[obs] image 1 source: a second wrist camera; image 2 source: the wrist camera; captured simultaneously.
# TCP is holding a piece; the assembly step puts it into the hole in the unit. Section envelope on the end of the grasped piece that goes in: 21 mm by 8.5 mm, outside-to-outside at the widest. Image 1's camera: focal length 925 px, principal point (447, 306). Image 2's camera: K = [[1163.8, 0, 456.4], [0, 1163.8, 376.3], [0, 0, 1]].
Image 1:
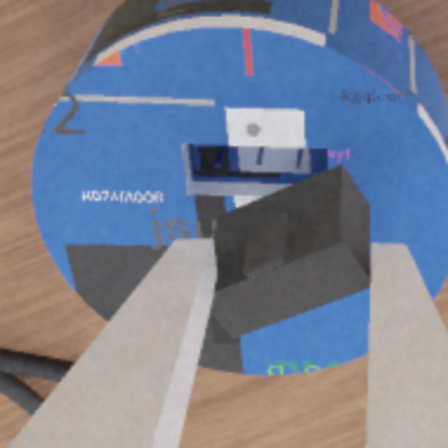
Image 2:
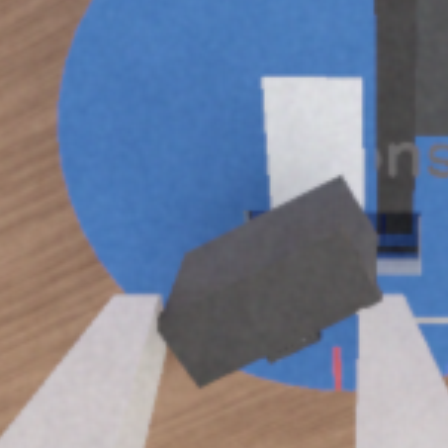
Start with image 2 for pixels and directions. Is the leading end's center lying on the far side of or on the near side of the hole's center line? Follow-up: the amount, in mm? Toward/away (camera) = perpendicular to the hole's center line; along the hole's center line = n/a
2.2 mm to the near side
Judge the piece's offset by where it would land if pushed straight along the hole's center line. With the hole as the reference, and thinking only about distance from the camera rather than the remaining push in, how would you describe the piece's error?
Closer to the camera than the target
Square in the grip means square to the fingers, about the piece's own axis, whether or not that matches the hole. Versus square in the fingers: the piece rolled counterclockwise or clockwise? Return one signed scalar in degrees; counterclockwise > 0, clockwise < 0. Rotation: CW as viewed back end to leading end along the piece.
+28
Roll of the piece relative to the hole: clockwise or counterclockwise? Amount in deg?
28° counterclockwise
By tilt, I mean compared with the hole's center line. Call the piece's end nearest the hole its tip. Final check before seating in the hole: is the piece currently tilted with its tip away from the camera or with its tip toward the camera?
It is tilted with its tip 5° away from the camera.
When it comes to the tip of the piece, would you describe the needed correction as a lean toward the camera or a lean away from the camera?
Toward
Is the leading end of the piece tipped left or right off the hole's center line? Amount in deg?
1° right
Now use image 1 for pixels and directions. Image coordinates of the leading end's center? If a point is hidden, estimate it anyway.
(294, 209)
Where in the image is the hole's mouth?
(256, 171)
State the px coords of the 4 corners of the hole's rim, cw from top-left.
(180, 144), (327, 148), (328, 198), (188, 194)
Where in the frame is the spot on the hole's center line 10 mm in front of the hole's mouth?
(249, 209)
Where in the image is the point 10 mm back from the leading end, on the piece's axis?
(289, 254)
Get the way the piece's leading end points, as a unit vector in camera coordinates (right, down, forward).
[-0.05, -0.72, 0.70]
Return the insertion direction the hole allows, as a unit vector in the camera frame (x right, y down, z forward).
[-0.05, -0.65, 0.76]
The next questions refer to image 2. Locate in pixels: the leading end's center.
(281, 243)
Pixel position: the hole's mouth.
(334, 243)
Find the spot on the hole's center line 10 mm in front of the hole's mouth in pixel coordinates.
(331, 286)
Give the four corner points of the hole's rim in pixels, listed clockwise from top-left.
(243, 210), (421, 211), (420, 274), (249, 273)
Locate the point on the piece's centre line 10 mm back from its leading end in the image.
(273, 280)
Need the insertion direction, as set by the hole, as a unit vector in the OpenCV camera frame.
[-0.05, -0.59, 0.80]
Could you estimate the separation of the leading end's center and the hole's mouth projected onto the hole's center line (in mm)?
5.2
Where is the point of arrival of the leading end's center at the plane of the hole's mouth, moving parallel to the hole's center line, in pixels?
(284, 221)
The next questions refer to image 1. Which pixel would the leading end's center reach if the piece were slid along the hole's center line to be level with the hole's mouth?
(297, 189)
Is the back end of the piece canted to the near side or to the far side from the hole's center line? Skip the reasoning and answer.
Far side
